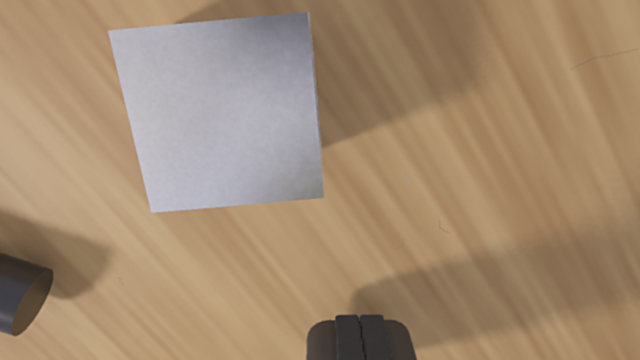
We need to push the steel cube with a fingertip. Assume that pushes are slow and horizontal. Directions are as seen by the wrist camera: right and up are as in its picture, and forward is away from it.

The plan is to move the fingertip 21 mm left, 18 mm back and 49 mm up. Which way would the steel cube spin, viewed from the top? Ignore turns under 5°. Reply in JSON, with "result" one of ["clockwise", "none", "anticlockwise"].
{"result": "none"}
